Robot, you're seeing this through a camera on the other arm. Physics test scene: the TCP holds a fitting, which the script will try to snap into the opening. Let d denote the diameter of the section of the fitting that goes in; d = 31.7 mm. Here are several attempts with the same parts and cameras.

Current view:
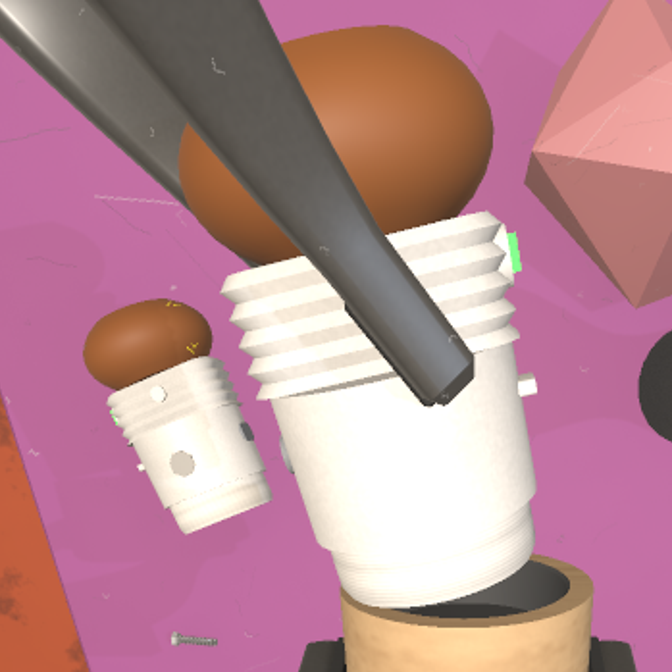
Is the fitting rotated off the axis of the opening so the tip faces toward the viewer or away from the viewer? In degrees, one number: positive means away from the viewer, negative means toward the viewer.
4

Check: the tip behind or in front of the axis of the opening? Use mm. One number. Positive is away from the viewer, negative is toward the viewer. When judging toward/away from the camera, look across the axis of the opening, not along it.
-2

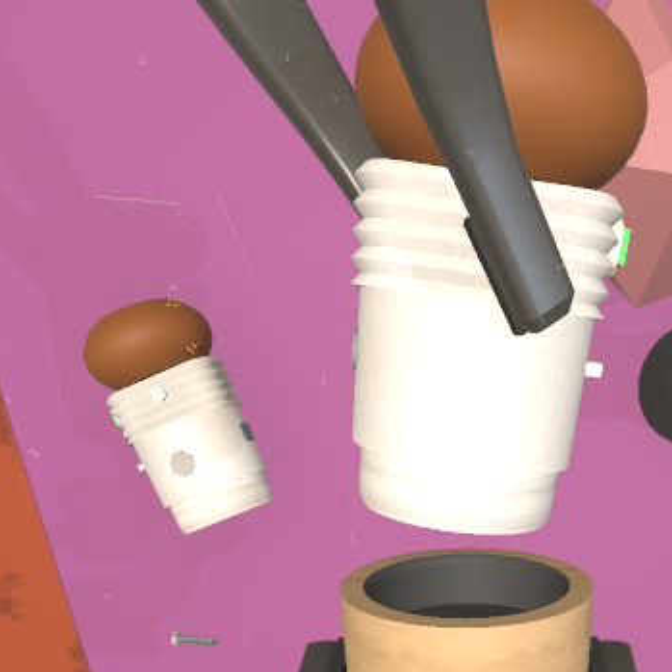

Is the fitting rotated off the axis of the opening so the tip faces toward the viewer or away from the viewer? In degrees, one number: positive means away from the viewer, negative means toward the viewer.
0

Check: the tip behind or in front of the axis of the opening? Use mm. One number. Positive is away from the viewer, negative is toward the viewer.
7

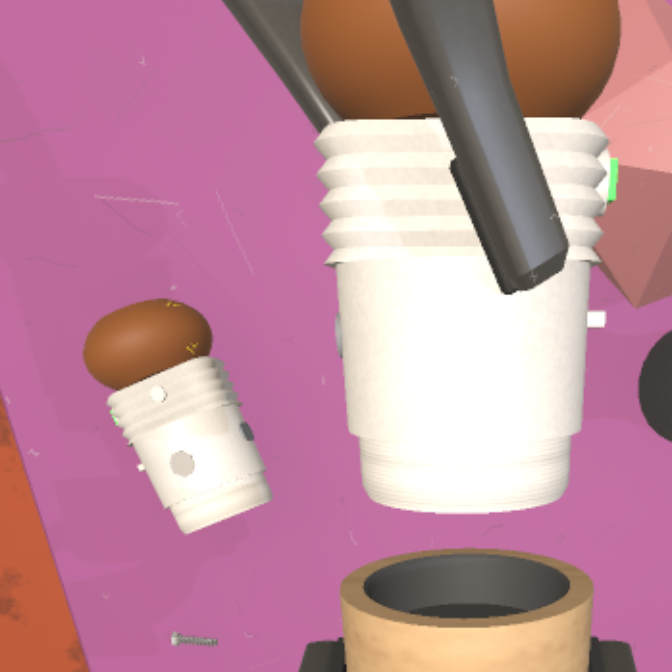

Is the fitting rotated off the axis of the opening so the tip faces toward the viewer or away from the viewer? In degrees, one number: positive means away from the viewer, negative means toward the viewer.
0

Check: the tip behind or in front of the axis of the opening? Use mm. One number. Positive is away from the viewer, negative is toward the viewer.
0

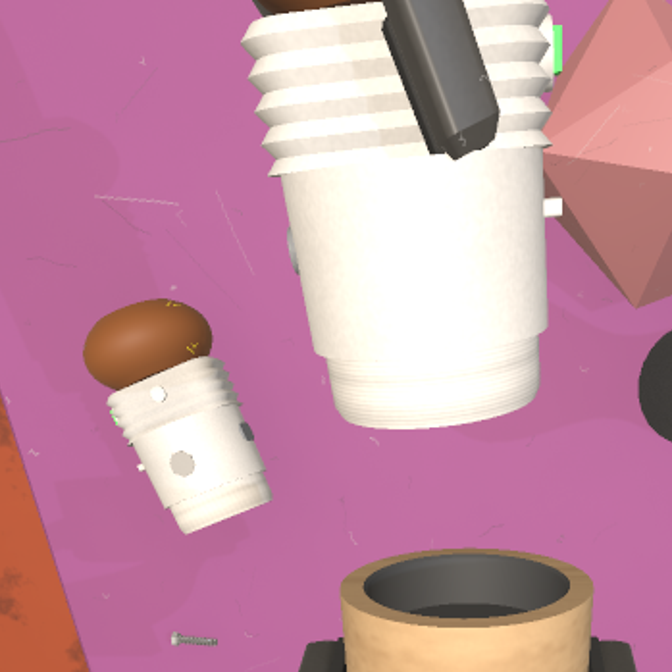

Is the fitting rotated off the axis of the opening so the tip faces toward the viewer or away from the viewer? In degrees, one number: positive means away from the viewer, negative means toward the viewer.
8

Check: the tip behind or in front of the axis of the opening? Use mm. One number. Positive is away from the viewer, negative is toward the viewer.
6
